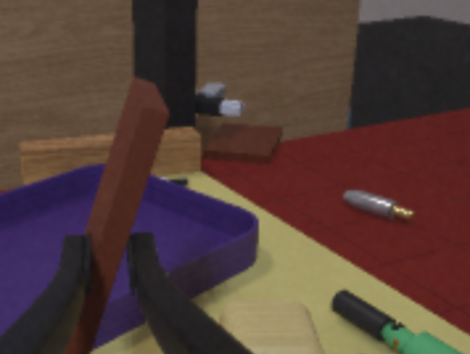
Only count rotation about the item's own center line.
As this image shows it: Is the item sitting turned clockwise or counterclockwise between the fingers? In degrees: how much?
19° clockwise

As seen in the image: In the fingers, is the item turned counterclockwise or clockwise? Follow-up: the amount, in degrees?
19° clockwise

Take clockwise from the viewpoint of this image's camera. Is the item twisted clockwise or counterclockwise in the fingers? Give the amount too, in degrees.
19° clockwise
